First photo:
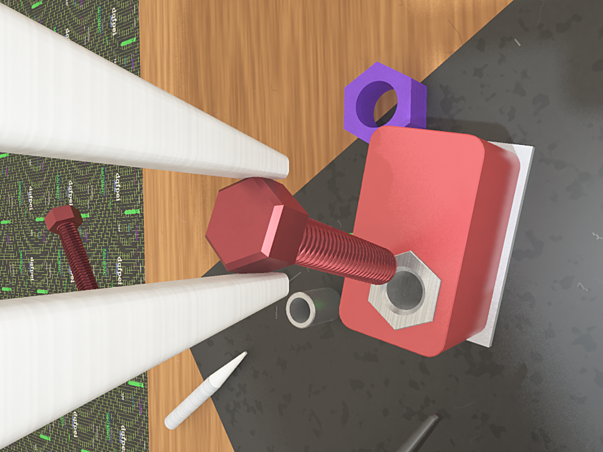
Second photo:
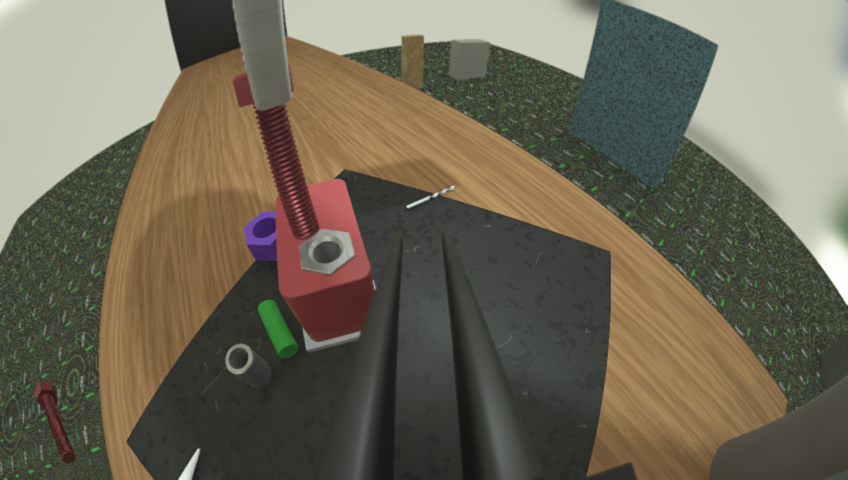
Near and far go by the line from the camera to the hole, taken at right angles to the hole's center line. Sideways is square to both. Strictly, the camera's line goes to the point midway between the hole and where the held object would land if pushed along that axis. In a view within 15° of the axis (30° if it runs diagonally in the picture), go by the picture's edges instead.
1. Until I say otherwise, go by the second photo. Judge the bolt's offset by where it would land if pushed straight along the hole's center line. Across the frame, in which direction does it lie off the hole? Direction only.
left
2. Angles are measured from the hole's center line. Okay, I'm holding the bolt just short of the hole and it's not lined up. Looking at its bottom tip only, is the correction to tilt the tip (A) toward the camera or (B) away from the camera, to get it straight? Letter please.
B
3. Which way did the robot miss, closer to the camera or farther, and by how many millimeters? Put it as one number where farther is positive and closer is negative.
+10 mm
